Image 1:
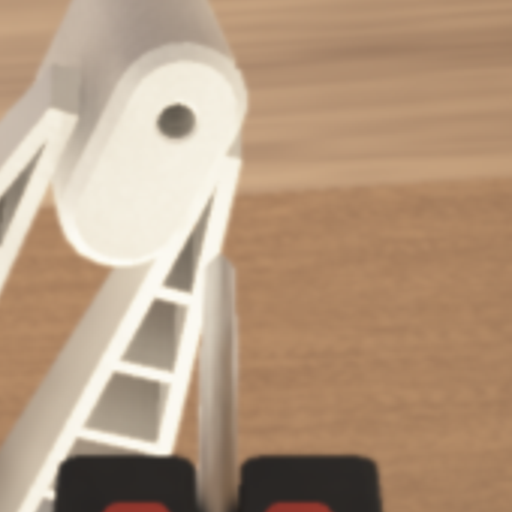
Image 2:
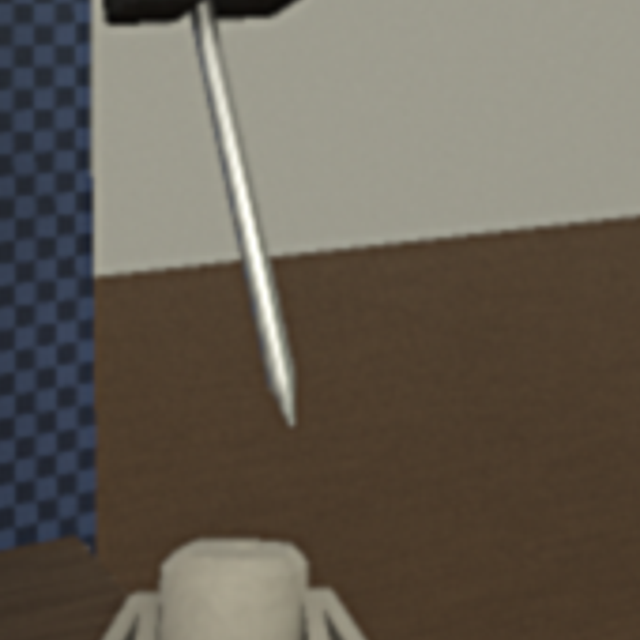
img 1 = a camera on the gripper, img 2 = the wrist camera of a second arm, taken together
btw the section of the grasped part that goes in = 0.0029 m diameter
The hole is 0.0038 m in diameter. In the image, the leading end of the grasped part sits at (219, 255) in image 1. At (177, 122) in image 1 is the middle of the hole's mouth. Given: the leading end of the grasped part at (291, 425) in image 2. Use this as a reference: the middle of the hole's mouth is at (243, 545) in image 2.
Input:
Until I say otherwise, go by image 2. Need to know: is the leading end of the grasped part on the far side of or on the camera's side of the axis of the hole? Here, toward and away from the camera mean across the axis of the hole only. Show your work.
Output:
Image 2: tip at (291, 425), hole at (243, 545)
Image 1: tip at (219, 255), hole at (177, 122)
Let g be the gap along the axis, d the offset away from image 2's camera, and s the offset to the right in image 2
s ≈ 4.7 mm
In image 2 it looks 11.1 mm out along the axis: 1.0 g + 0.07 d = 11.1
In image 1 it looks 12.7 mm out along the axis: 0.48 g - 0.68 d + 0.56 s = 12.7
Solving: g = 11.6 mm, d = -6.6 mm
=> Camera's side

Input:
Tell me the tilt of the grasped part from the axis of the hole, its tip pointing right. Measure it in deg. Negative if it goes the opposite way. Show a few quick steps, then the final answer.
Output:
Tip at (291, 425)
30 mm back along its center line: (230, 144)
If it were straight, that would be at (294, 132)
The difference has a component of 63.8 px left
At about 9.02 px/mm, that's 63.8 / 9.02 = 7.1 mm
Its rear end leans asin(7.1 / 30) = 14° that way, so its tip points right
=> +14

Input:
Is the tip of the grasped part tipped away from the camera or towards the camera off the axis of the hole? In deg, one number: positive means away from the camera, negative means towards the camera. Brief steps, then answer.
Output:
If it were straight, the grasped part would be seen about 90° from end-on
It's seen about 95° from end-on
Its rear end leans 95 - 90 = 5° away from the camera, so its tip points towards the camera
=> -5
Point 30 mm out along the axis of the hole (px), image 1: (238, 290)
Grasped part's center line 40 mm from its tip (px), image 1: (218, 457)
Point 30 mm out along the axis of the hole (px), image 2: (250, 247)
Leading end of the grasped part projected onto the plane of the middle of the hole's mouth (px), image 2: (289, 552)
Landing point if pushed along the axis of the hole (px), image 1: (196, 194)

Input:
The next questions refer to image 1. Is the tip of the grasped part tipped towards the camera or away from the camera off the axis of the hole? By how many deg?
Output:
Away, 13 deg

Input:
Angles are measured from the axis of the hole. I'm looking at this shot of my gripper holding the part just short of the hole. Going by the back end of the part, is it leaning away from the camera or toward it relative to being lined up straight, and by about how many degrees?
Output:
Toward the camera, 13°
